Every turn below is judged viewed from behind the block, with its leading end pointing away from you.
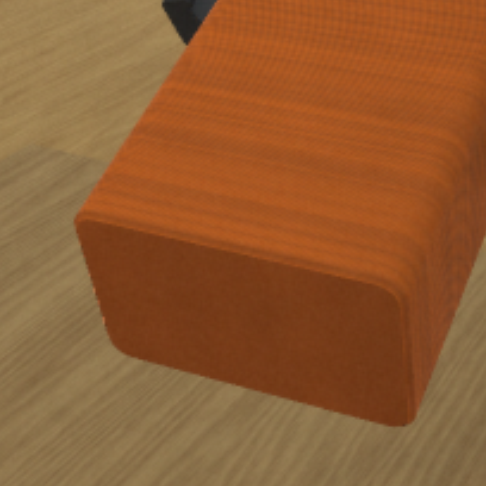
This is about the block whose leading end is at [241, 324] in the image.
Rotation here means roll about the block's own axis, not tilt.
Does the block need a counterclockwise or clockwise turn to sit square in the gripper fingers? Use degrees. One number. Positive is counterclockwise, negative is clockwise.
-15
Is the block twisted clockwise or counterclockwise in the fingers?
Counterclockwise
